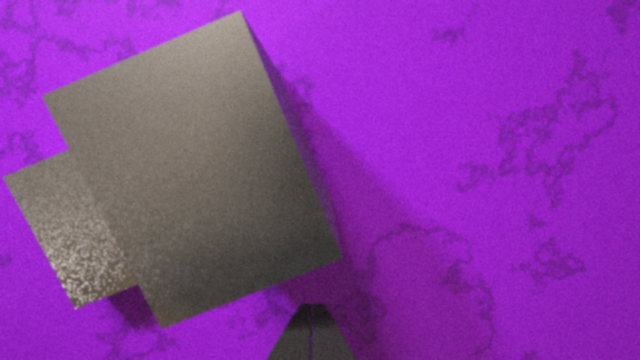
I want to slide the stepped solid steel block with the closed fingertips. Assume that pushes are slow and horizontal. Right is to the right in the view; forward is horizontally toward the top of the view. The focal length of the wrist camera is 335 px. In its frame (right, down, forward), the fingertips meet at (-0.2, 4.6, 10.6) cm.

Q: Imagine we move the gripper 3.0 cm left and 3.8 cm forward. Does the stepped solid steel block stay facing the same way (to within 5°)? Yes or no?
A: Yes
